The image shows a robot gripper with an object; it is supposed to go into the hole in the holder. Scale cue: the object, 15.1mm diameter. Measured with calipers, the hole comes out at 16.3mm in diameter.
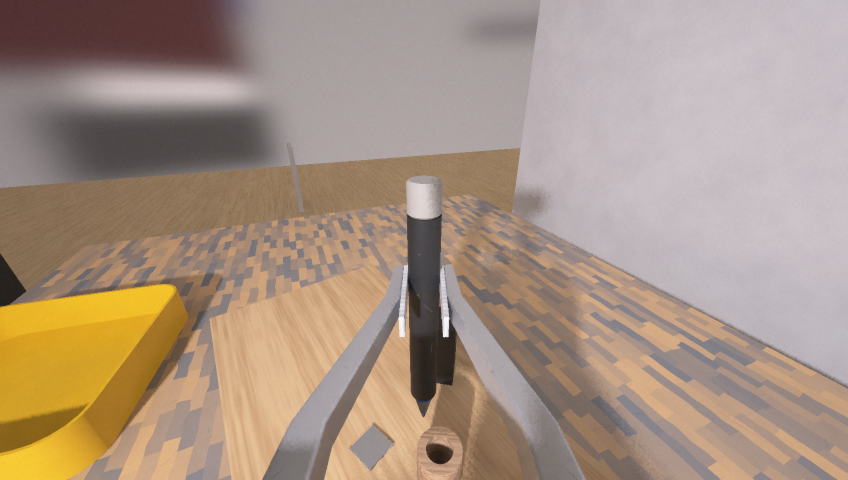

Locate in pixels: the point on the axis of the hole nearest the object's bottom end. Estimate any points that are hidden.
x=440, y=440

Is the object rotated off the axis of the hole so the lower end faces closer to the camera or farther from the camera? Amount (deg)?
0 degrees

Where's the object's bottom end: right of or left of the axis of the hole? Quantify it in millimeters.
10 mm left

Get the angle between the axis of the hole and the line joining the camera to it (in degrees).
30

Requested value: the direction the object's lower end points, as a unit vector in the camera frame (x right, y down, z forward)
[0.00, 0.90, 0.44]

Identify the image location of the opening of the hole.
x=439, y=449

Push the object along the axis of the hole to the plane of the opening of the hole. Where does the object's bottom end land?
x=423, y=424

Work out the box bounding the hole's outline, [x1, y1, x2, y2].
[426, 435, 453, 464]

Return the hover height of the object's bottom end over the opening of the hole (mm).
8

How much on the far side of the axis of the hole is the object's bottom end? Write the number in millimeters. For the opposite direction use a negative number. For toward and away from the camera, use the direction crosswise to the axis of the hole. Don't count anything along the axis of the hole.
14

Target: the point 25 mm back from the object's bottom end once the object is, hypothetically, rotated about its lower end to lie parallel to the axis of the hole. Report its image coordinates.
x=423, y=388

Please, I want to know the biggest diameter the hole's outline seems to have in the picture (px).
29

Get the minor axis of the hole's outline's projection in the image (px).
27
